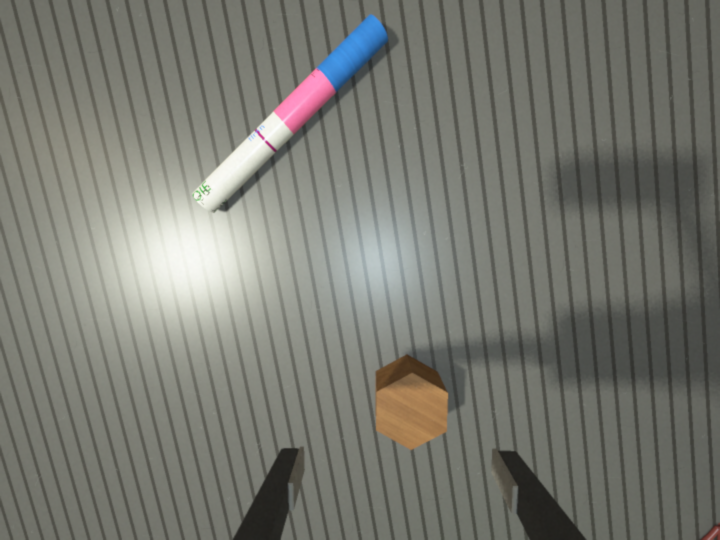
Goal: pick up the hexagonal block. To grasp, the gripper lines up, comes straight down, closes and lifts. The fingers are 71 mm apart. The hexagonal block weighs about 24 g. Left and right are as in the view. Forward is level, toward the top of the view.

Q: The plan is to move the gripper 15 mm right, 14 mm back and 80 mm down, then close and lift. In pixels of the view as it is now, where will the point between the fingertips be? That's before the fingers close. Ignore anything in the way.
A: (411, 394)

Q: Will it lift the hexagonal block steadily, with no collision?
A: Yes

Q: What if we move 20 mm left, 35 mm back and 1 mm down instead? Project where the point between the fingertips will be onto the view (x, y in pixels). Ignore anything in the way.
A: (344, 539)

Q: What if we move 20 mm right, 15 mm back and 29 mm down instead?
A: (435, 450)
